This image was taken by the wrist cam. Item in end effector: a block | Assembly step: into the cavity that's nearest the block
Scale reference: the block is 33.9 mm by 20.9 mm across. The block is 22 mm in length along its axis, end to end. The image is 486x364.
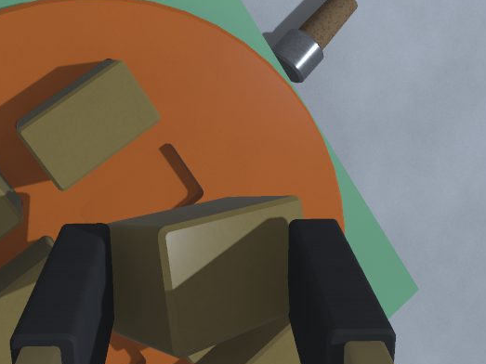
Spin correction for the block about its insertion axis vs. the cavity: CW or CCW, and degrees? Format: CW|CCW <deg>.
CCW 31
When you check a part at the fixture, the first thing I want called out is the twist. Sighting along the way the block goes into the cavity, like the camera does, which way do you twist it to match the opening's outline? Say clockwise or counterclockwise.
counterclockwise
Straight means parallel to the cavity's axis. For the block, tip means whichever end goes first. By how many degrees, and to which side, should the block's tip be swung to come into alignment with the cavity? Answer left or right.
18 degrees, right
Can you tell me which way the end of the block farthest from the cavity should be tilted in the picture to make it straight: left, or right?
Left
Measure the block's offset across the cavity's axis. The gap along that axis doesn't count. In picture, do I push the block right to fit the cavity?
Yes
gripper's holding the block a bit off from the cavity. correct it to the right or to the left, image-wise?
to the right
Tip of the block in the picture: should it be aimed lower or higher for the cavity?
higher
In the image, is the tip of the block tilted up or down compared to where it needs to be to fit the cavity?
down
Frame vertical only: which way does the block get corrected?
Toward the bottom
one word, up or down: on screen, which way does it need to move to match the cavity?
down
